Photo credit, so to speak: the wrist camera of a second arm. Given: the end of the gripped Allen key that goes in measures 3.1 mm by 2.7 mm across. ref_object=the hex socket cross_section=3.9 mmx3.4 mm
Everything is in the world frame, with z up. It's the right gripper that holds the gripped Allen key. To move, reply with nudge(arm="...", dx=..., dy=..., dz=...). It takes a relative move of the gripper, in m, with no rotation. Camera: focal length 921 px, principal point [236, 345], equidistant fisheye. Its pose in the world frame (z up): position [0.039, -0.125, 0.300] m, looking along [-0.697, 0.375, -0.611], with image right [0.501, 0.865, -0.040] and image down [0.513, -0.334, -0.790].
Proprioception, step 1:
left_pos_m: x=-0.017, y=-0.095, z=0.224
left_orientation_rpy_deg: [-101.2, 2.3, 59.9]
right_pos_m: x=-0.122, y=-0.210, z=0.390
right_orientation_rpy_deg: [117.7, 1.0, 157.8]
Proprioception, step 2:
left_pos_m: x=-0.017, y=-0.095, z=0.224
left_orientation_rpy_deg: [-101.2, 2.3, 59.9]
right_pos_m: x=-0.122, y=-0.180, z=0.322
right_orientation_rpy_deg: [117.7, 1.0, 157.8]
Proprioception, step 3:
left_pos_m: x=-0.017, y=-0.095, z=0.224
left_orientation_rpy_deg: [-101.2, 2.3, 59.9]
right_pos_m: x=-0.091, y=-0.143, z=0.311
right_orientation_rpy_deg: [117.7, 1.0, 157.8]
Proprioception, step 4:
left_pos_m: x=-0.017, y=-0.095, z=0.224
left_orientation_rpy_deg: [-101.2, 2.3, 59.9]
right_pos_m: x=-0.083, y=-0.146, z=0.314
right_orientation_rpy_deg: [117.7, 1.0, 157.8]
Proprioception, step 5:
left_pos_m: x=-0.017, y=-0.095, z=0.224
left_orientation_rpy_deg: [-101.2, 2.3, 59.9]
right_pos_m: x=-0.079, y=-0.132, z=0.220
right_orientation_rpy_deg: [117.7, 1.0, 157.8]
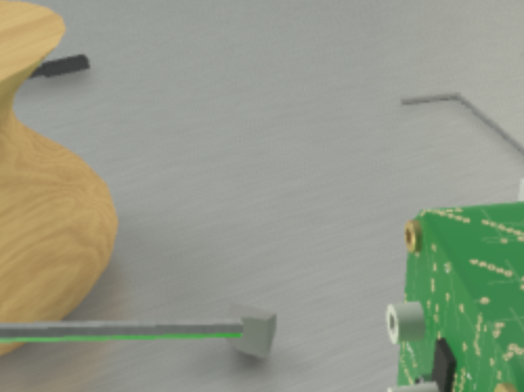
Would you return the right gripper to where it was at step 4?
nudge(arm="right", dx=-0.004, dy=-0.014, dz=0.094)
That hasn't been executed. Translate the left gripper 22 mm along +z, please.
nudge(arm="left", dx=0.000, dy=0.000, dz=0.022)
